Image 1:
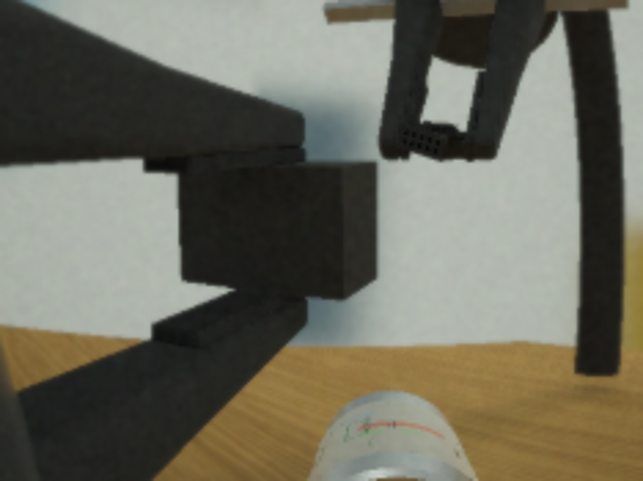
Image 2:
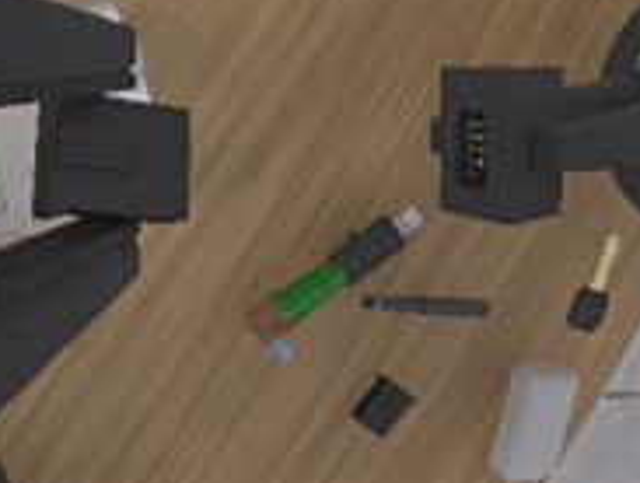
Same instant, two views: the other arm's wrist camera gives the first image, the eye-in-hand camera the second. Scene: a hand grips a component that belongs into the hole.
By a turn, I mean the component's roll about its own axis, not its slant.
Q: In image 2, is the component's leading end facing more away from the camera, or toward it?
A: away
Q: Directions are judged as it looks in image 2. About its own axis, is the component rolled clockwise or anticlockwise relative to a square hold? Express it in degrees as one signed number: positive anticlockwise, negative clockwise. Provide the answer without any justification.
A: +16.1
